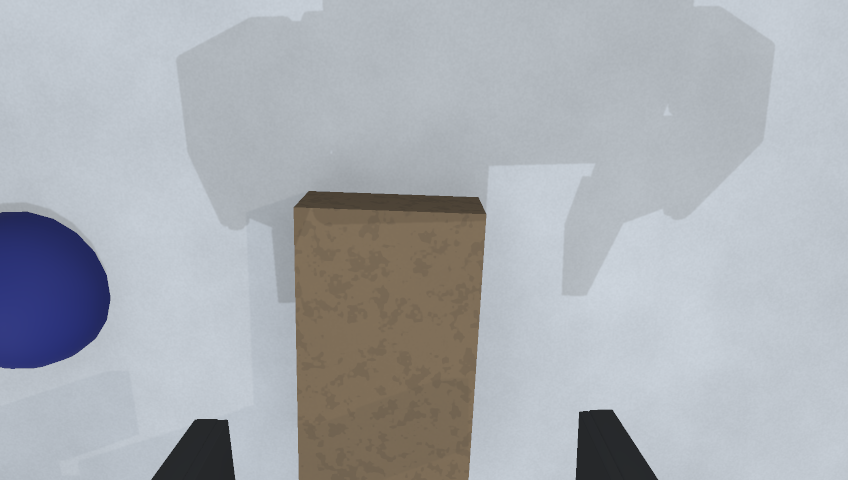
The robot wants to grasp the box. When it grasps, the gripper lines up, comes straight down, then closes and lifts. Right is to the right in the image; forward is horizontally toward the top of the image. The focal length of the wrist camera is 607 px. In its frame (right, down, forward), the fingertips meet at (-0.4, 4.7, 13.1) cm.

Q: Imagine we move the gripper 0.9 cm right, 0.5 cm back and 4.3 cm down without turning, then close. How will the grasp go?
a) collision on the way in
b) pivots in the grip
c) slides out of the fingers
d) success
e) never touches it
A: a

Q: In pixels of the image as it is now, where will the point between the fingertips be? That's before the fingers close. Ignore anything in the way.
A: (440, 382)

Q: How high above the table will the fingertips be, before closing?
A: 1.3 cm

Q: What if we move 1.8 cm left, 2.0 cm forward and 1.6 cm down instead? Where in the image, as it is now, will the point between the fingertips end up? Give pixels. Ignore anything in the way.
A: (326, 343)

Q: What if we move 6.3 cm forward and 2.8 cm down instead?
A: (405, 150)

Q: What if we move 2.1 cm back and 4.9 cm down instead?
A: (409, 421)

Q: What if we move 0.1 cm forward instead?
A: (405, 453)
